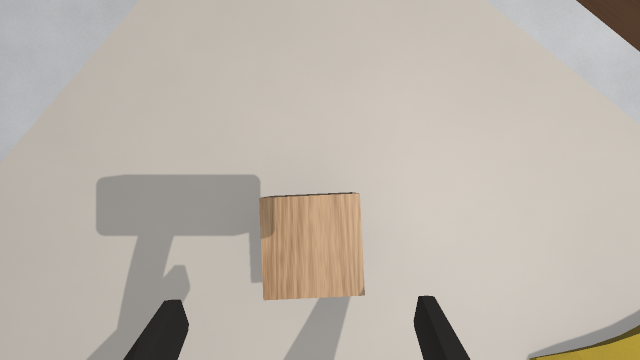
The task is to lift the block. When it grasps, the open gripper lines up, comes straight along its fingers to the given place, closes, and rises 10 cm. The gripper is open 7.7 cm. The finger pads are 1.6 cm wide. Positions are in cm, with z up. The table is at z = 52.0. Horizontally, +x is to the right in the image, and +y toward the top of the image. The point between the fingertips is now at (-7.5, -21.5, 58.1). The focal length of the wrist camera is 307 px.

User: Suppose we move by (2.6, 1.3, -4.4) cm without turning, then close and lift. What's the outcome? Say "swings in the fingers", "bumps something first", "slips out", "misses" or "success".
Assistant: bumps something first
